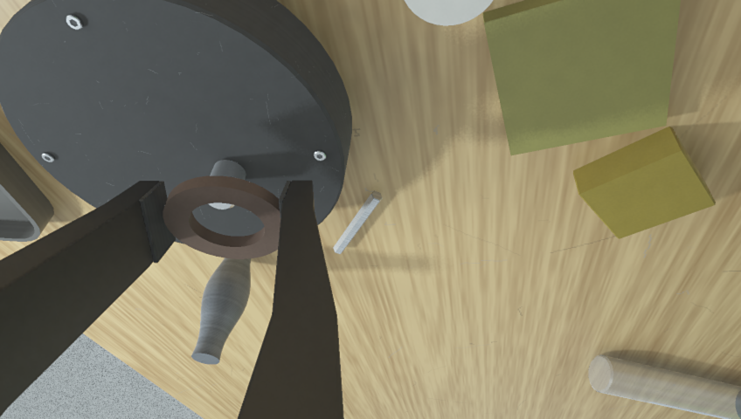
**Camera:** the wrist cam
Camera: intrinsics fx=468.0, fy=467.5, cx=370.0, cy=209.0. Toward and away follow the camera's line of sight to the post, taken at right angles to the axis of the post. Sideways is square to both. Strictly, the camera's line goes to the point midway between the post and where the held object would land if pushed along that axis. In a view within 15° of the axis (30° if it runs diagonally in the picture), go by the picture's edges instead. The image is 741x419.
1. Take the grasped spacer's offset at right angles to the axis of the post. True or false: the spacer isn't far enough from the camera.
True
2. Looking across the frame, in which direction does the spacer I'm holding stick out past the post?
To the right.
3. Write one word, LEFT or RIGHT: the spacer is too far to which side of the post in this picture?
RIGHT
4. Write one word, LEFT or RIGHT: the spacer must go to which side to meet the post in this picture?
LEFT
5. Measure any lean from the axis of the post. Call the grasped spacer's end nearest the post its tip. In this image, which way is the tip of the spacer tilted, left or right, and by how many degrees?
Left, 6 degrees
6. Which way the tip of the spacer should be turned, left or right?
It should be turned to the right.
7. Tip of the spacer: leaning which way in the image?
Left
